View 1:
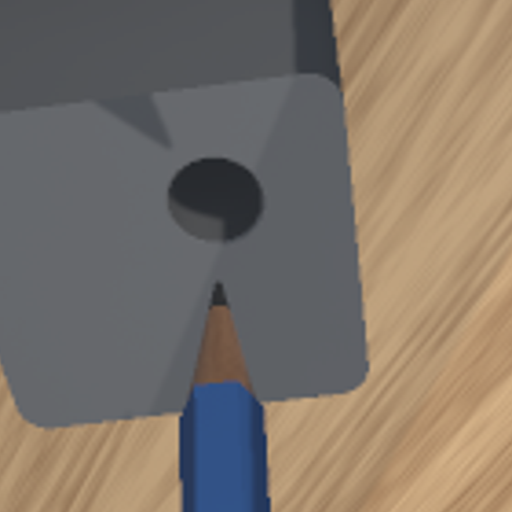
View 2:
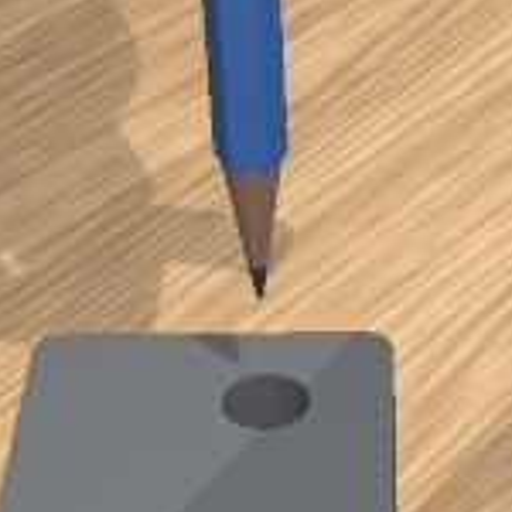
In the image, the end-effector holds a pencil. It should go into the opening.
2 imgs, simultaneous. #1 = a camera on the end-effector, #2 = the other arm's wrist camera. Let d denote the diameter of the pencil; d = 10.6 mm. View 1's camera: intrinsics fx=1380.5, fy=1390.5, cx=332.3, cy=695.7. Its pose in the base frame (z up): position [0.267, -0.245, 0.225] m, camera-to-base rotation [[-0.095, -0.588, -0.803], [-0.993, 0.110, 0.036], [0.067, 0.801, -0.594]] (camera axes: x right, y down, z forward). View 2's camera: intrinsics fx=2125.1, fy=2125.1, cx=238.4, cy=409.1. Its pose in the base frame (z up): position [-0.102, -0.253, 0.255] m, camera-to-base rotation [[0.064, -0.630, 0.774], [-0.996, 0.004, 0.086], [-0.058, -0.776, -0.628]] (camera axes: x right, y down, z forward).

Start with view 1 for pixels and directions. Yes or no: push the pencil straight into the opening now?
Yes. It's lined up and straight, so push it straight in.
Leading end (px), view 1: (218, 285)
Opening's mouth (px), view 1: (215, 202)
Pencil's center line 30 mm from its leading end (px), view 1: (223, 440)
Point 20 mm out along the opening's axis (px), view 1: (217, 290)
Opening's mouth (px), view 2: (265, 399)
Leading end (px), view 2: (260, 296)
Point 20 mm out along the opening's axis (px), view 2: (258, 294)
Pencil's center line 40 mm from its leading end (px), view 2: (245, 59)
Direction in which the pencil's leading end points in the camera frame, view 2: [0.06, 0.78, 0.63]
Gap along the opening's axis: 19.3 mm
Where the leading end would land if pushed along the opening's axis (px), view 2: (266, 398)
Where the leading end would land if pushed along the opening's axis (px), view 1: (216, 200)
